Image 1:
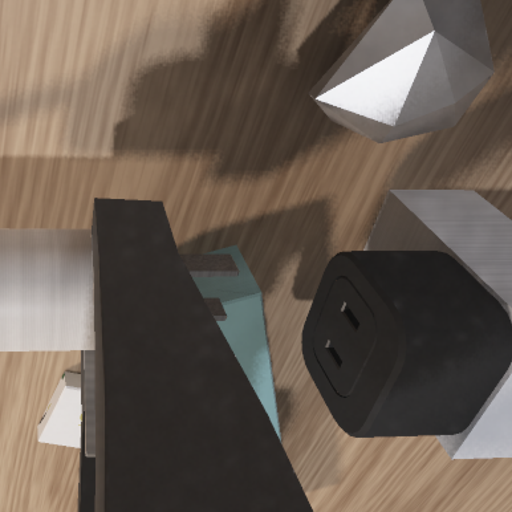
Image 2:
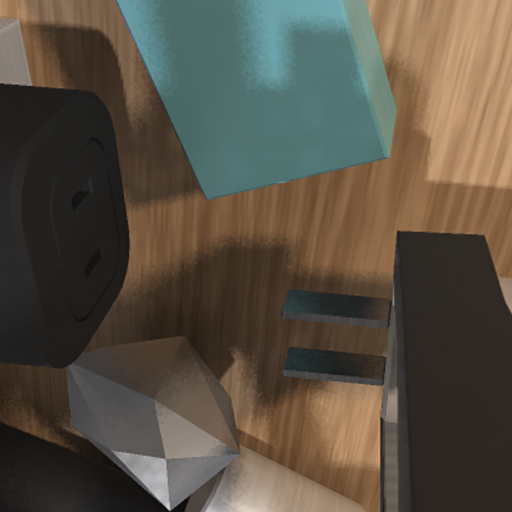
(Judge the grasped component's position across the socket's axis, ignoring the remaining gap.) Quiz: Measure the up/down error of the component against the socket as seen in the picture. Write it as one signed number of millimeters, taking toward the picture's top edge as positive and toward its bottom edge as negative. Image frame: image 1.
+11.6 mm
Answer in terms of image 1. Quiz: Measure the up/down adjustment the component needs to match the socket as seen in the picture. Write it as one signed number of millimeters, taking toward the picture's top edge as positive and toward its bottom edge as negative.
-11.6 mm
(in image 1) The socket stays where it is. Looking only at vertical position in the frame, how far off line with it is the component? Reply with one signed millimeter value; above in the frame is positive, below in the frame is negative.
+11.6 mm
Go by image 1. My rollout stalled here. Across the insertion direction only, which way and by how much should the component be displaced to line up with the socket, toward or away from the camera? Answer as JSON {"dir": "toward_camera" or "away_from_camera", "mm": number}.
{"dir": "away_from_camera", "mm": 11.8}
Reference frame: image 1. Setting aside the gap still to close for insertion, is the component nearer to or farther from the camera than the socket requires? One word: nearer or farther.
nearer
